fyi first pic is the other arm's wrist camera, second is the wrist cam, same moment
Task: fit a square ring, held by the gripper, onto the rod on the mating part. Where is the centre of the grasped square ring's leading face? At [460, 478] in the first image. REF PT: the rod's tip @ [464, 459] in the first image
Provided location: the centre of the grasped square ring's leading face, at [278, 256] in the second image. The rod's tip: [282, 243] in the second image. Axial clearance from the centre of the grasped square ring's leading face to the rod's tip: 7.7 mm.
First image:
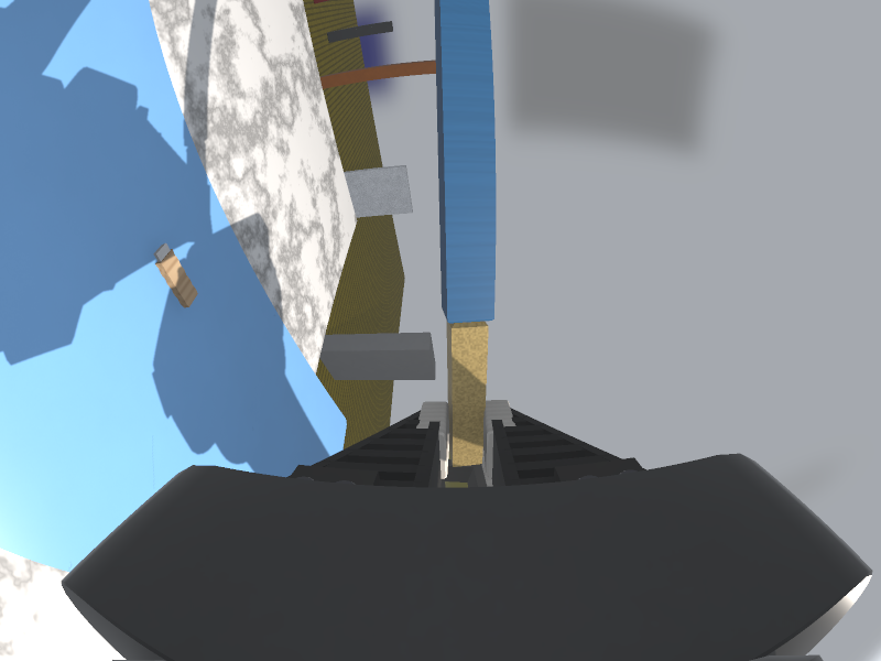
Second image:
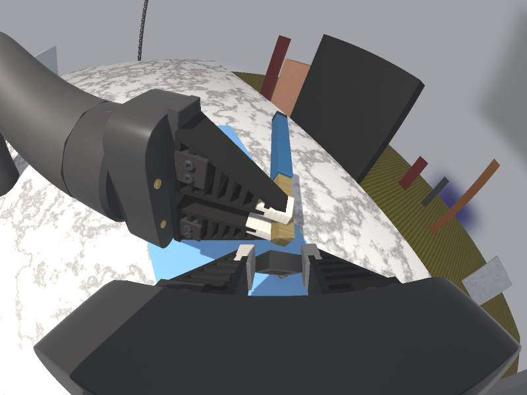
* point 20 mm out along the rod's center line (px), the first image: [464, 497]
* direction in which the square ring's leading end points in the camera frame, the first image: [0.21, -0.88, -0.41]
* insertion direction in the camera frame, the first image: [-0.02, -0.93, -0.38]
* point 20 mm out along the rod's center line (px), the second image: [282, 277]
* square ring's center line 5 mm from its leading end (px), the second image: [277, 265]
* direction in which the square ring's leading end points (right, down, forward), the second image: [0.07, -0.88, 0.48]
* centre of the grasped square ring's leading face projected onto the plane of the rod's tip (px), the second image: [278, 243]
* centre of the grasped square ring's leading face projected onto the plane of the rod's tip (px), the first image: [460, 463]
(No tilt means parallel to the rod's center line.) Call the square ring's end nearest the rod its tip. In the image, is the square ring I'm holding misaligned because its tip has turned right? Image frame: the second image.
Yes
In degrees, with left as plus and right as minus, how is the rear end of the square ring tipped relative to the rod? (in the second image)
+2°
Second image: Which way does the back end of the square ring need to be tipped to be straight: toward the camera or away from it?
The back end needs to be tipped toward the camera.
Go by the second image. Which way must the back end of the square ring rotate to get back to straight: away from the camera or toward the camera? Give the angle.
Toward the camera, 14°
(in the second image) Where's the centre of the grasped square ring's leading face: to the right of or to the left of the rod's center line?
left
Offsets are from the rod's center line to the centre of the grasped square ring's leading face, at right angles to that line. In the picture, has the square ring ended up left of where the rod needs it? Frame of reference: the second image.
Yes
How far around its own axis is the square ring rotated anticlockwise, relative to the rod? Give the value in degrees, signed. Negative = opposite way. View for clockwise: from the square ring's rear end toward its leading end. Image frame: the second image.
+1
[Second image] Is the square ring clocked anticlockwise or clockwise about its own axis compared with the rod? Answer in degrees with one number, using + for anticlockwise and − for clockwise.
+1
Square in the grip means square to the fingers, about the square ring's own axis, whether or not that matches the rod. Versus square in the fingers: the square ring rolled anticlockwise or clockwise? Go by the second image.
clockwise
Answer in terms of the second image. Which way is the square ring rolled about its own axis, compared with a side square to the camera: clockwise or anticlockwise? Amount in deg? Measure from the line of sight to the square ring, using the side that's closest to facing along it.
clockwise, 27 deg
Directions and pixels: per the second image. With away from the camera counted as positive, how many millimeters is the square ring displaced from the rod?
1 mm
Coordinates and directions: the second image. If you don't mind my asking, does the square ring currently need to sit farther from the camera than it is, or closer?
closer
